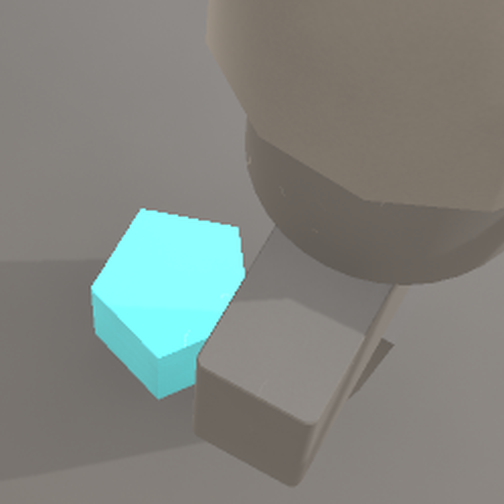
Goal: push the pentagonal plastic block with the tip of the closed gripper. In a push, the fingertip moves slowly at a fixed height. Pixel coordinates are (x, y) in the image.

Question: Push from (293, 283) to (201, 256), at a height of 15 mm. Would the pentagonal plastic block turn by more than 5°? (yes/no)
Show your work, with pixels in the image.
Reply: In the image, it goes mostly left.
The center of mass is at (175, 303).
The push's line passes above the center of mass.
Pushing left, above the center of mass, turns it counterclockwise.
Answer: yes
